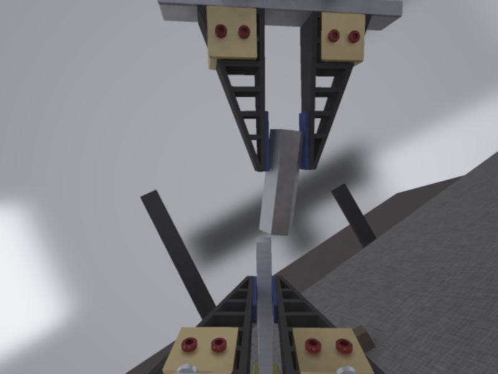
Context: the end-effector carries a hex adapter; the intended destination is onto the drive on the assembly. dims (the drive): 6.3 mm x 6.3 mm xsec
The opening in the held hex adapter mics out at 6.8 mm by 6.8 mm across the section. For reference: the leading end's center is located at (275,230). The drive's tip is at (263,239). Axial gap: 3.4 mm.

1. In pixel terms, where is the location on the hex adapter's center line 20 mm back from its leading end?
(281,184)

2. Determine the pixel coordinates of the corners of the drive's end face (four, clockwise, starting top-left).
(256,237), (270,237), (271,242), (255,242)

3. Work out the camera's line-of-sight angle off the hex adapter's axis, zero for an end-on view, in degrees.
73.0

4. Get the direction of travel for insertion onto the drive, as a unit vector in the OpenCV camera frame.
[0.03, 0.99, 0.14]

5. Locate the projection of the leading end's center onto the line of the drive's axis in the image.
(263,231)

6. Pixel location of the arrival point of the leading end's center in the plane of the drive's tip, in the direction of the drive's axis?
(275,238)

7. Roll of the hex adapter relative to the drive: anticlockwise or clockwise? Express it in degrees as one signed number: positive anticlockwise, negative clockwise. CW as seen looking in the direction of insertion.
11.8

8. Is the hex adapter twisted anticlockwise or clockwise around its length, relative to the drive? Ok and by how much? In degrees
11.8° anticlockwise

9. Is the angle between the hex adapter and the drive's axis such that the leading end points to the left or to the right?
Left

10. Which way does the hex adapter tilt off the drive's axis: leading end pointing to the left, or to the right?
Left
